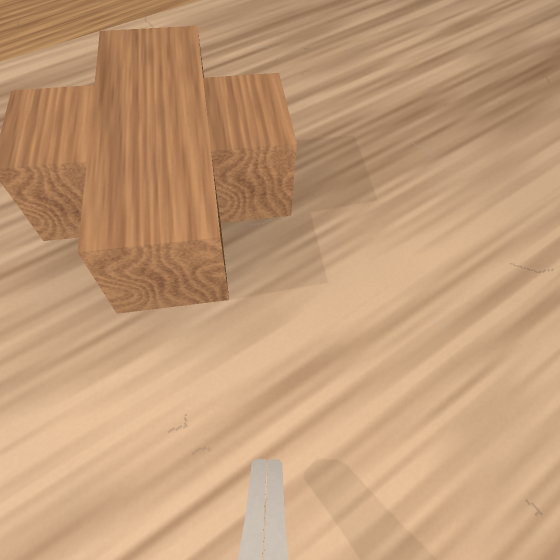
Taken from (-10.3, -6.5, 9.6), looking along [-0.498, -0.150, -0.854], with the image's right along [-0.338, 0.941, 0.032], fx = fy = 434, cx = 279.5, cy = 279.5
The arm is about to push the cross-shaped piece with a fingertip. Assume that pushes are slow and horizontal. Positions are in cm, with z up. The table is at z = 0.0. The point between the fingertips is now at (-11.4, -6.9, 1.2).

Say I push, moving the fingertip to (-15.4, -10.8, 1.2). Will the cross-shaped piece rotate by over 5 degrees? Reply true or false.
false

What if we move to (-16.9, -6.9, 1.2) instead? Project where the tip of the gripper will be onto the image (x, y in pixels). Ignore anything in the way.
(346, 239)

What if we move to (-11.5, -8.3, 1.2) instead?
(197, 432)
